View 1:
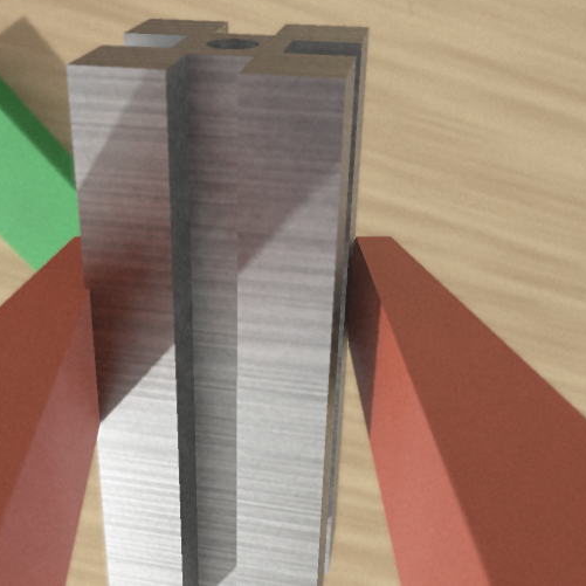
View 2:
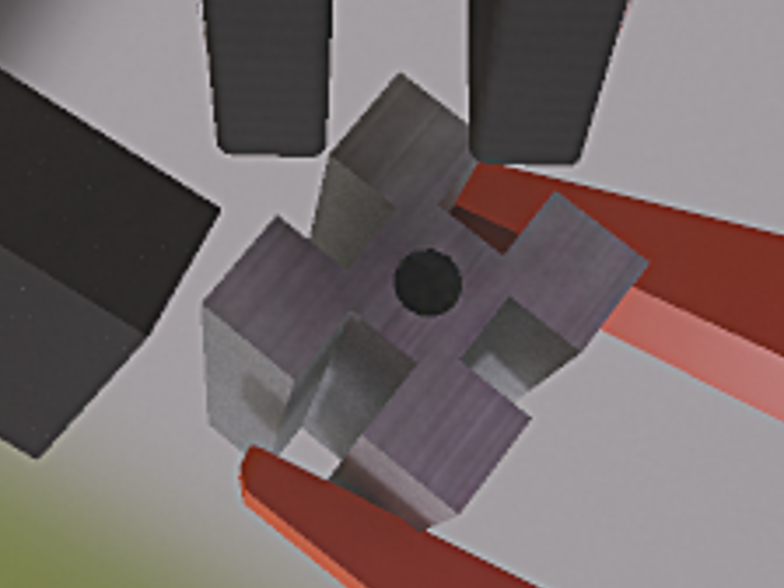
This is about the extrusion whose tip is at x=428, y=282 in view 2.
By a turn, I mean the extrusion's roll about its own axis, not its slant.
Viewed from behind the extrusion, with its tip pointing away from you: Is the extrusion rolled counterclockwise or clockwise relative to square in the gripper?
counterclockwise

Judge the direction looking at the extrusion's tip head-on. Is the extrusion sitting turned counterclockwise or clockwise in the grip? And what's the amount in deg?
clockwise, 13°

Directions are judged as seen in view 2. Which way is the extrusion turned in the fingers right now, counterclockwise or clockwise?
clockwise

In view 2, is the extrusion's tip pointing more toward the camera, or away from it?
toward
